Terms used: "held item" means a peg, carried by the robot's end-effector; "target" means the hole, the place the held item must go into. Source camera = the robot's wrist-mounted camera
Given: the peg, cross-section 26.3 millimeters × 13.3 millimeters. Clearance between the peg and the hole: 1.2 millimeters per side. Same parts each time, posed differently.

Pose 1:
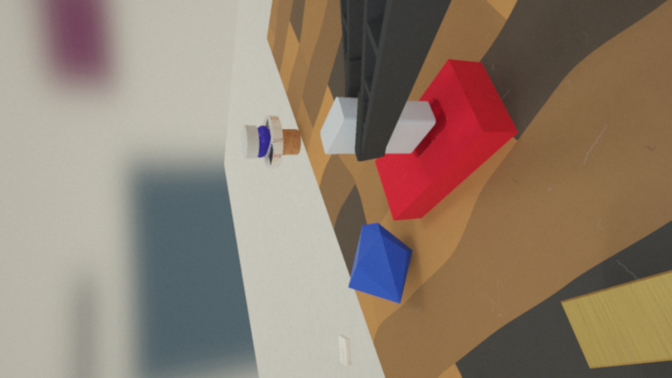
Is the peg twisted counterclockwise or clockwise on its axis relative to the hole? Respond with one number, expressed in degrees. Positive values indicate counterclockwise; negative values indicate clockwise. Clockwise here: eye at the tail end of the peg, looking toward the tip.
0
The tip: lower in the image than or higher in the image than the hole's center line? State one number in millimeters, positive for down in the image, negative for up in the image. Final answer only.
0
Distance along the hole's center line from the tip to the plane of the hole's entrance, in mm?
4 mm

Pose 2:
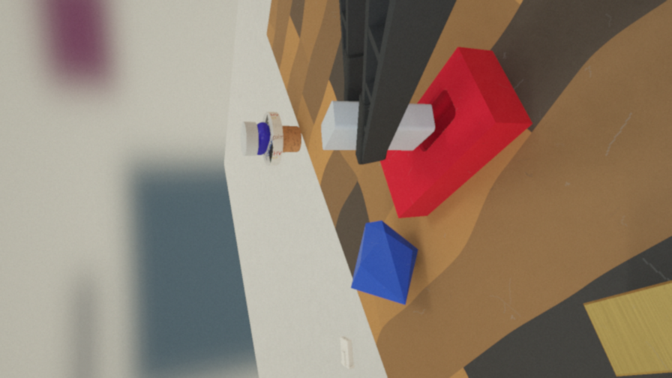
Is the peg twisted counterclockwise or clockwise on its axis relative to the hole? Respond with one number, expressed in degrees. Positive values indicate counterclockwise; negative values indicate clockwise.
-13
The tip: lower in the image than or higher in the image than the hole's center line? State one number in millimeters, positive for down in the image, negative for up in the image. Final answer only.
4
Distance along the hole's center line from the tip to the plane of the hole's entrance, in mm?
3 mm

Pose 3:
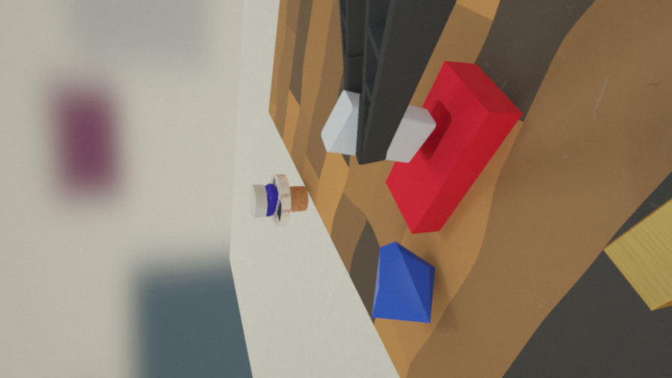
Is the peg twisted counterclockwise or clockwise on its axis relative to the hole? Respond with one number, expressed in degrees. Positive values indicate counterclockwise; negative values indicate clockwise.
-2
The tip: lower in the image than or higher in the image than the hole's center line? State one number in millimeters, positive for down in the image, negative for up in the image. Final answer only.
3
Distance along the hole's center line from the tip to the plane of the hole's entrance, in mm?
10 mm
